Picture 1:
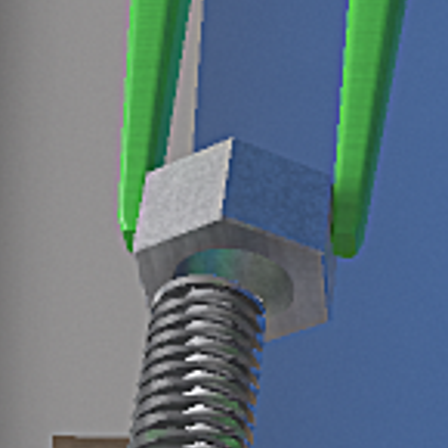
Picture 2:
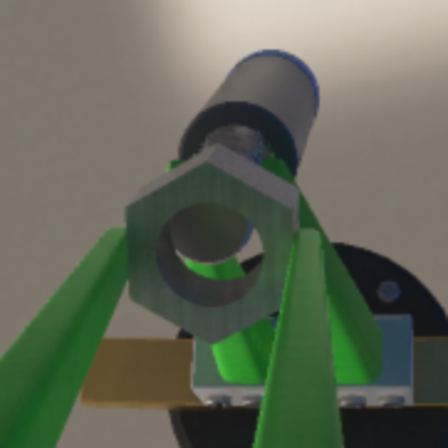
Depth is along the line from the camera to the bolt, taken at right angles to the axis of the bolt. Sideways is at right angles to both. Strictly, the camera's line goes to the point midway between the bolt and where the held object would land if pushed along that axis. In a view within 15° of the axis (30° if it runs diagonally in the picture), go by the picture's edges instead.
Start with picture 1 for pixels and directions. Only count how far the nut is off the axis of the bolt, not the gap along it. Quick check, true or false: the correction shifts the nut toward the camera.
False
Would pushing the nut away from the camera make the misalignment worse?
No
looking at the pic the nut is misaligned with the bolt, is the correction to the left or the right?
to the left
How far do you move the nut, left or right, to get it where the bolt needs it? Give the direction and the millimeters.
2.0 mm left
